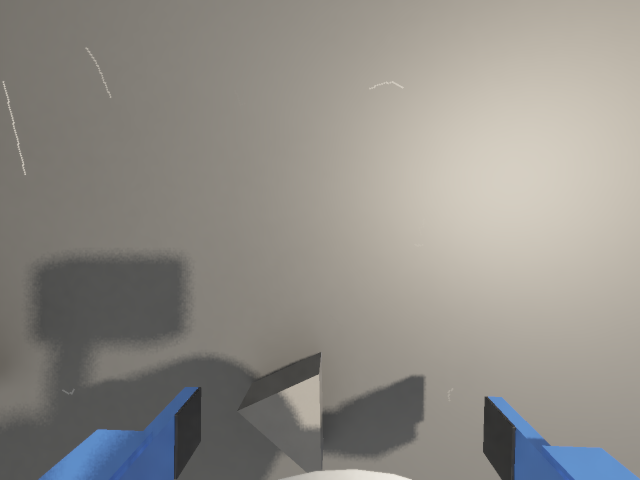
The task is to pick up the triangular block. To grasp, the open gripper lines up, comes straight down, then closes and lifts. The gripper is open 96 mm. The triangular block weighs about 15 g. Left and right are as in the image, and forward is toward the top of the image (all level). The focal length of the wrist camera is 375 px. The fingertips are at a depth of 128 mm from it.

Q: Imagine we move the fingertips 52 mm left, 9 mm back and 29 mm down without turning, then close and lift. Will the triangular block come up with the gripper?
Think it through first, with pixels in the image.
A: Open fingertips: [104, 398] and [329, 406]
Their height above the table: 7 mm
Way in: clear.
The fingers overlap it by 18 mm from their tips.
Width at the pads: 30 mm
Once gripped, the pads press on it head-on.
Weight: about 15 g
Center of mass: [295, 407], 3 mm horizontally from the middle of where it's gripped
The pads can hold that.
Answer: Yes.

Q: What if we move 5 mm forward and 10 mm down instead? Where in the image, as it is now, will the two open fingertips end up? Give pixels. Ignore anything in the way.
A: [210, 387] and [472, 395]

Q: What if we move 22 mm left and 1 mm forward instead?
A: [138, 409] and [417, 418]
